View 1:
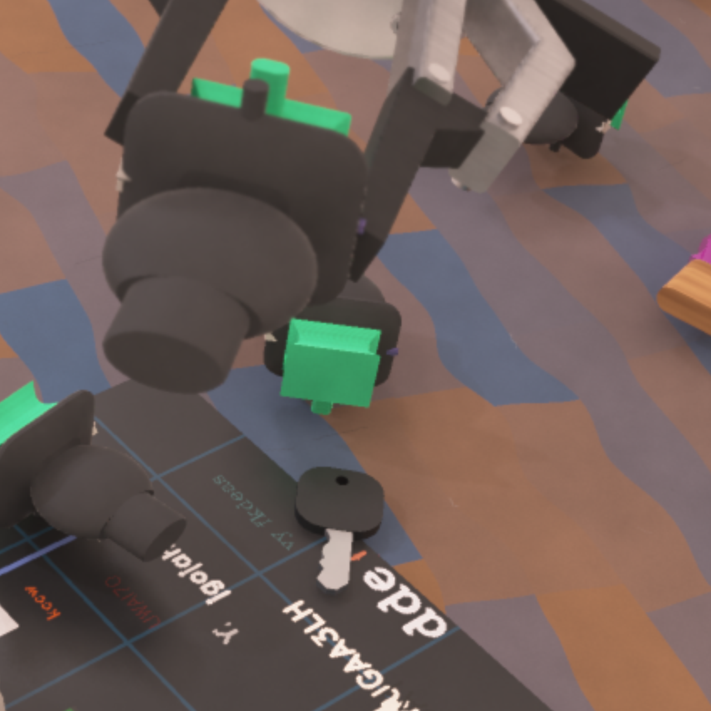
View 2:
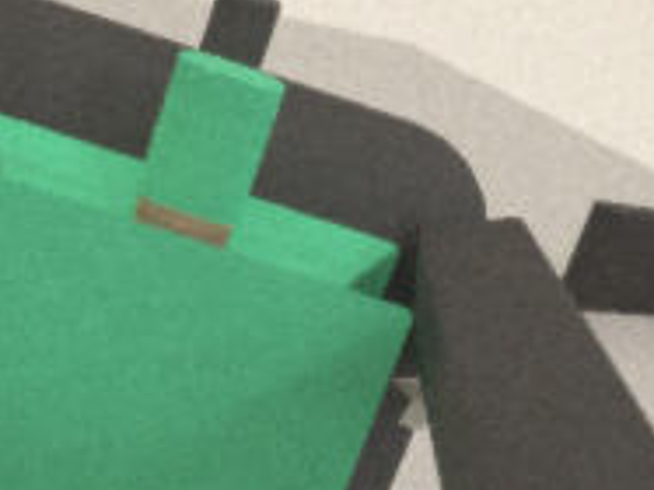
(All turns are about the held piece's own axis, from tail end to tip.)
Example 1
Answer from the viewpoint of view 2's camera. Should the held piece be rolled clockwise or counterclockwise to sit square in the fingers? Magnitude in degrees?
counterclockwise, 20°
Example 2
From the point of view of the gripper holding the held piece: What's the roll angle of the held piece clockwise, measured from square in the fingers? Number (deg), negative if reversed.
20
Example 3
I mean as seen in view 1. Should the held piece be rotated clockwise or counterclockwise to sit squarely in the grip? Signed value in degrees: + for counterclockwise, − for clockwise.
-20
